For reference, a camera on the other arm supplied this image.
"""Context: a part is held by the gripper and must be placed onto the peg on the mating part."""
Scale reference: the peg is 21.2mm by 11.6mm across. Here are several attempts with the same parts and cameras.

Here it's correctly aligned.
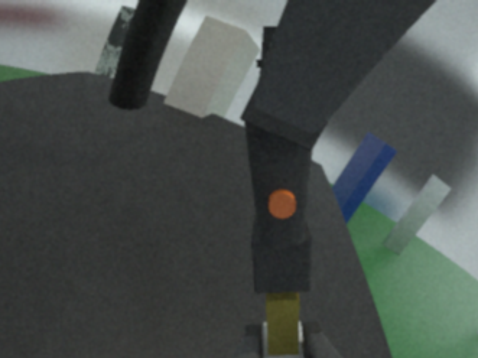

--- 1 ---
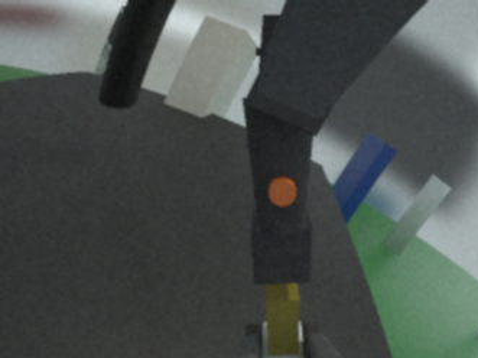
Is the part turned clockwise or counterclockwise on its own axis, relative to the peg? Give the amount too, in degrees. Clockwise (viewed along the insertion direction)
0.0 degrees
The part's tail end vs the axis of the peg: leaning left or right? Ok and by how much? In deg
Left, 0.1 degrees
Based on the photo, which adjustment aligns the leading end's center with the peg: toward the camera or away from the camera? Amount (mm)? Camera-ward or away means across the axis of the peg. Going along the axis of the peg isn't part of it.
Away, 1 mm
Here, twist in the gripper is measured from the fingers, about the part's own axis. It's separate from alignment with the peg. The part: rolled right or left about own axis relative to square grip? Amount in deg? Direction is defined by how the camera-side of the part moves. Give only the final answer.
Left, 1.7 degrees
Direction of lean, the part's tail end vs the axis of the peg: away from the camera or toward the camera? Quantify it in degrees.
Toward, 0.2 degrees
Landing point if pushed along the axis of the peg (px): x=281, y=286
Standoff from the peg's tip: 8 mm

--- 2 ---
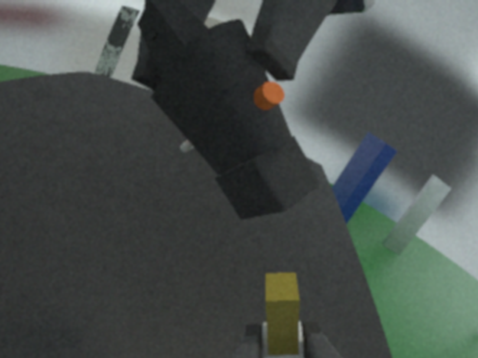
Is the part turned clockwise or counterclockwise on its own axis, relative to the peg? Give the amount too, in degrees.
Counterclockwise, 38.9 degrees
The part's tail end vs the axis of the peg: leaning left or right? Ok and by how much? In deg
Left, 27.8 degrees
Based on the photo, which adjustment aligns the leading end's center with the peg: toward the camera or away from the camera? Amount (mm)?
Toward, 5 mm
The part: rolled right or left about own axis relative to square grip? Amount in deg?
Left, 17.7 degrees
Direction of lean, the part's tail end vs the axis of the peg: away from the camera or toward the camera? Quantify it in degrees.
Away, 2.1 degrees
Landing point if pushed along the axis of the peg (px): x=280, y=279
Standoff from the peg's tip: 30 mm

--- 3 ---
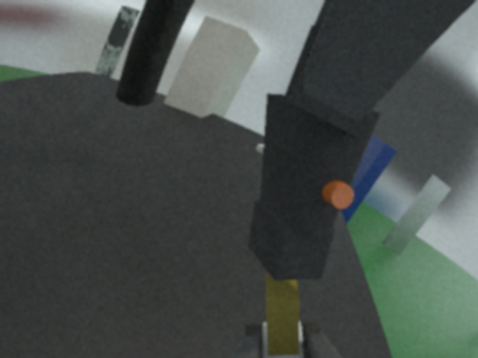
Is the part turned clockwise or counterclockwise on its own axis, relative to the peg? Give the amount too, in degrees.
Counterclockwise, 21.1 degrees
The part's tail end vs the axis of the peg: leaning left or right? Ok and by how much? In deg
Right, 11.2 degrees
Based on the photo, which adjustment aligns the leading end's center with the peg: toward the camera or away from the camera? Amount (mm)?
Toward, 2 mm
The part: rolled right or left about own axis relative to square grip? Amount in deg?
Right, 21.1 degrees
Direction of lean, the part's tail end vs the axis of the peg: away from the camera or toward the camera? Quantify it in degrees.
Toward, 0.1 degrees
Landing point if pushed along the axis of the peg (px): x=283, y=283
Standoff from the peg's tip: 9 mm

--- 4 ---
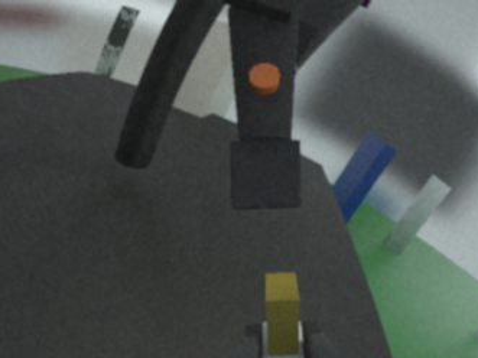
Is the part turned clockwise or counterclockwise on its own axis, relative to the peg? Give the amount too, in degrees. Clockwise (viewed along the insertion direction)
Counterclockwise, 1.2 degrees
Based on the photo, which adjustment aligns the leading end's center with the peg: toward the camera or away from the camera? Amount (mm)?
Away, 10 mm
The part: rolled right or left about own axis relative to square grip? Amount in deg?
Right, 1.2 degrees
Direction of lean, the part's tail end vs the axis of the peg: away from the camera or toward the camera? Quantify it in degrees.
Away, 16.7 degrees
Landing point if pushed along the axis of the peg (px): x=269, y=300
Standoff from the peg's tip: 32 mm

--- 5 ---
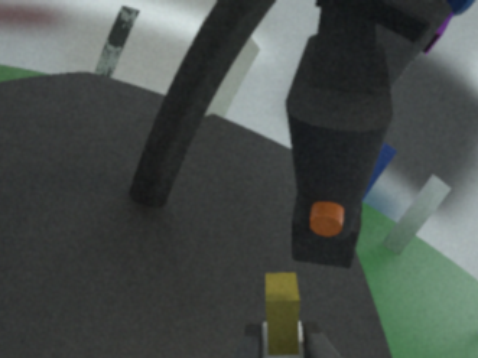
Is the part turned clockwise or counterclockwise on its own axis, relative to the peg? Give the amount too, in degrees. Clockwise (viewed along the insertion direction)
Clockwise, 12.0 degrees
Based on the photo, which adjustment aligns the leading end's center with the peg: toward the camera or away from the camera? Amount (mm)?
Away, 4 mm
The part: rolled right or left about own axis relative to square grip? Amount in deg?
Left, 11.8 degrees
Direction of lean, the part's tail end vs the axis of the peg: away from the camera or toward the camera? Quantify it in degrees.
Toward, 31.3 degrees
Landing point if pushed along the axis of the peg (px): x=323, y=291
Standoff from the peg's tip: 23 mm

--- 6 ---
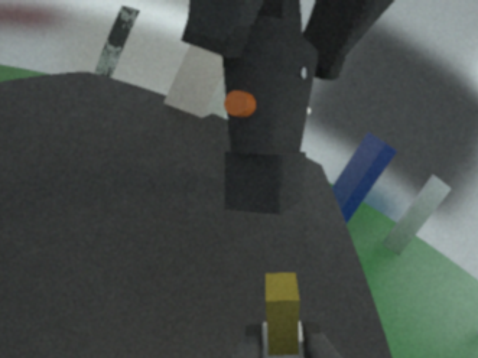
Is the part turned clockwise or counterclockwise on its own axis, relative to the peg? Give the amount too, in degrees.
Clockwise, 20.6 degrees
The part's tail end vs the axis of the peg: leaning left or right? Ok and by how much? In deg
Right, 4.3 degrees
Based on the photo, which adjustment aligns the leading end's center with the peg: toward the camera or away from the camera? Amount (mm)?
Toward, 4 mm
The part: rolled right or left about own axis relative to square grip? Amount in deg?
Right, 15.3 degrees
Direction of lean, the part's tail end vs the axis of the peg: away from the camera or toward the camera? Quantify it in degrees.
Away, 3.7 degrees
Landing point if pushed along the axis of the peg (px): x=269, y=281
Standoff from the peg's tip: 30 mm

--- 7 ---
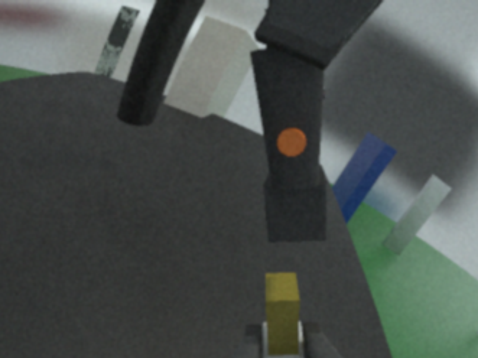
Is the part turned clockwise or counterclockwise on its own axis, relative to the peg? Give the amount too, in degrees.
Clockwise, 4.9 degrees
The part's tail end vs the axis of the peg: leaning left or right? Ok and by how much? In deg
Left, 2.3 degrees
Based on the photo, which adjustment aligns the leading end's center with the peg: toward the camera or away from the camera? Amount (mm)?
Toward, 3 mm
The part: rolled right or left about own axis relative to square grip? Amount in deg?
Left, 4.7 degrees
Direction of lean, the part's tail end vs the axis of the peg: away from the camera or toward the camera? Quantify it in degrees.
Toward, 2.3 degrees
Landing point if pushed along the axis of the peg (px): x=297, y=282
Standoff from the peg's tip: 22 mm
